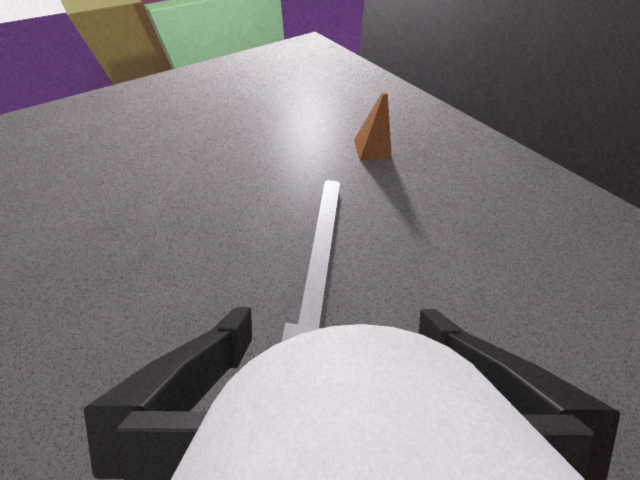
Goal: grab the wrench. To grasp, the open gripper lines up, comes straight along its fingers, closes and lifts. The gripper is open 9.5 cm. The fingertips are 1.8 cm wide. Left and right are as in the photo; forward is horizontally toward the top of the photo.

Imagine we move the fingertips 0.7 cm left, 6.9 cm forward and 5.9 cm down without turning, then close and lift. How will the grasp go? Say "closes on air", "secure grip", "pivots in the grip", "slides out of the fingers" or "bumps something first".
slides out of the fingers

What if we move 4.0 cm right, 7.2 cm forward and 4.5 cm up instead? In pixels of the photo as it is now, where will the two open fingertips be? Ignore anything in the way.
(323, 174) and (489, 176)

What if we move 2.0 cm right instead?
(288, 323) and (454, 325)

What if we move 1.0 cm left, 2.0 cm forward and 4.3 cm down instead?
(255, 310) and (379, 311)

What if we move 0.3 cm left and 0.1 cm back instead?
(247, 324) and (414, 326)
